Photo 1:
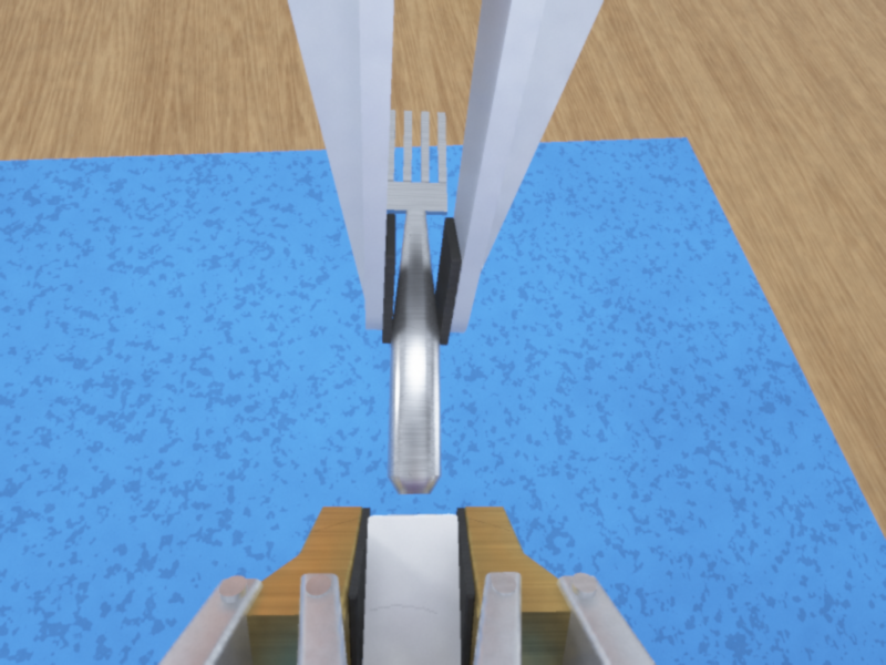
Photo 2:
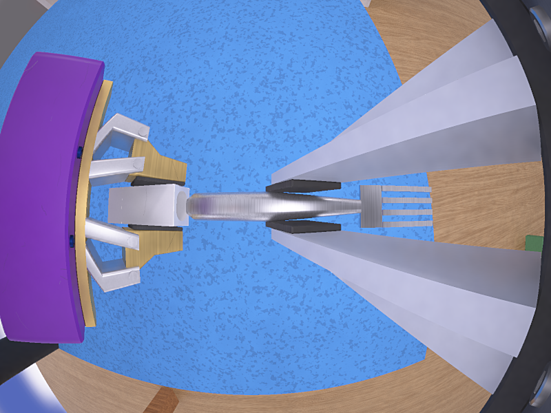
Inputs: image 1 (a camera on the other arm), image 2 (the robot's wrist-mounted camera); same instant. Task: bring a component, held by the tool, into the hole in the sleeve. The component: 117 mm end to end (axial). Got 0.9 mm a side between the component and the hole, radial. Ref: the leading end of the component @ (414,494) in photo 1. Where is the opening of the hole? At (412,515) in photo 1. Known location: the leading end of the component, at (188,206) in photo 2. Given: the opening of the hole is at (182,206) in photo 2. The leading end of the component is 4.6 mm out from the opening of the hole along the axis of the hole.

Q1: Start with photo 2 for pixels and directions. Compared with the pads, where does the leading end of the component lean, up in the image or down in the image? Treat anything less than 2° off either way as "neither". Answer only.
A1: neither
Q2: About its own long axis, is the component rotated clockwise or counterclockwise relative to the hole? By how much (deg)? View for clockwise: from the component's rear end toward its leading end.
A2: 0°
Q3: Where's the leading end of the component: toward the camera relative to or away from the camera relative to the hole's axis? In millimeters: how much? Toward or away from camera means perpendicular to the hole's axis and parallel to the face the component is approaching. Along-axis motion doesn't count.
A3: 1 mm toward
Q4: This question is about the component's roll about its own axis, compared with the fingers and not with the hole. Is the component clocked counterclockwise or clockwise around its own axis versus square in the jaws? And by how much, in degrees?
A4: 3° clockwise
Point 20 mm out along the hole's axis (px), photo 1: (413,429)
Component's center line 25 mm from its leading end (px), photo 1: (415,390)
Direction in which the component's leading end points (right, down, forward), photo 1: [0.01, 0.94, -0.35]
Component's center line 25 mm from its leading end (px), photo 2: (237,206)
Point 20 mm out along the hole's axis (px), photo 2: (218,205)
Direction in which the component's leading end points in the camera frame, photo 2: [-0.99, 0.00, 0.11]
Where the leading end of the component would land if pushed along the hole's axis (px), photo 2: (180,206)
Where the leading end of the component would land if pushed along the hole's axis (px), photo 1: (414,515)
